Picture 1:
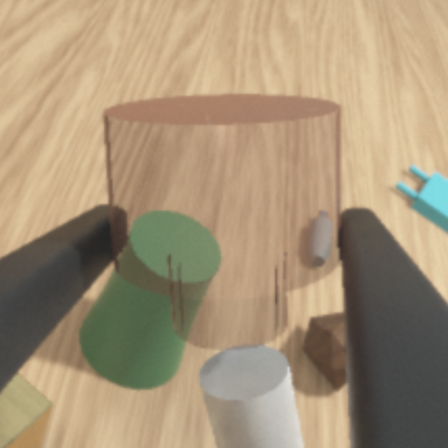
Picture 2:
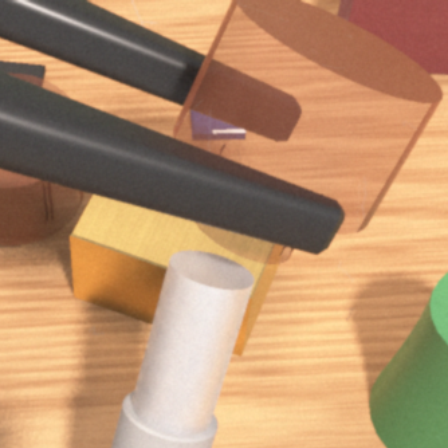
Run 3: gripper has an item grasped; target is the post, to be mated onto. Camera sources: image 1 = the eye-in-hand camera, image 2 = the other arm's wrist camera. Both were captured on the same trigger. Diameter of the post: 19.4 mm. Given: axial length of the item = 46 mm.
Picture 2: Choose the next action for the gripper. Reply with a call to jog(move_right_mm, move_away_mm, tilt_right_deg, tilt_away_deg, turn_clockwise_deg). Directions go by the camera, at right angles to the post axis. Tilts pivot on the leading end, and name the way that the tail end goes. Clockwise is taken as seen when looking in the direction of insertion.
jog(-3.8, -2.7, -10, 4, 0)
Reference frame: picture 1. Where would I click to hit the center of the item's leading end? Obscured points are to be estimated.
(230, 324)
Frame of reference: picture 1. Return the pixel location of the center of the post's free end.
(243, 371)
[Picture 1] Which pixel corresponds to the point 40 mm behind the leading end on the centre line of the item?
(222, 137)
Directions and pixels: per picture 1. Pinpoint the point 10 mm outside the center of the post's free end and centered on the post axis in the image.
(235, 333)
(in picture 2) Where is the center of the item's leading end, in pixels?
(240, 232)
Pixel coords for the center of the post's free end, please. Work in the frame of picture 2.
(212, 269)
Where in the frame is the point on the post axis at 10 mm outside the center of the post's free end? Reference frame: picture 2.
(223, 228)
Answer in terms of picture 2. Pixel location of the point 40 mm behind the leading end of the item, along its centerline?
(325, 70)
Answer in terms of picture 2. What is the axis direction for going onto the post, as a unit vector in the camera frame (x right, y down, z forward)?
[-0.23, 0.87, 0.44]
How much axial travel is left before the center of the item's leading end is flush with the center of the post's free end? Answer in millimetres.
9.3 mm
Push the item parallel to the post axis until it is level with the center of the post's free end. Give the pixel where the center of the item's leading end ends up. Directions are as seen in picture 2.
(229, 269)
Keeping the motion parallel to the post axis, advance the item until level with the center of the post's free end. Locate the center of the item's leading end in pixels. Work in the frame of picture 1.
(237, 359)
